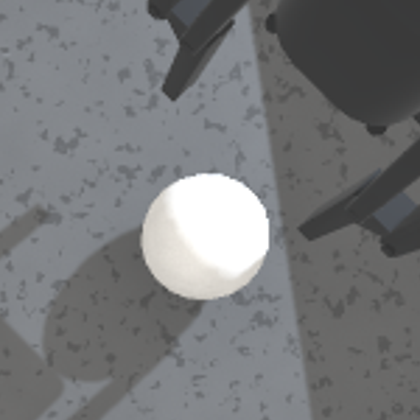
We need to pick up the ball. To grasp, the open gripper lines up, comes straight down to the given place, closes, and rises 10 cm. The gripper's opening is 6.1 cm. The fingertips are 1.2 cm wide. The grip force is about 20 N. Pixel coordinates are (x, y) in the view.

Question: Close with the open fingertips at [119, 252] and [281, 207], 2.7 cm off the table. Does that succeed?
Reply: Yes.
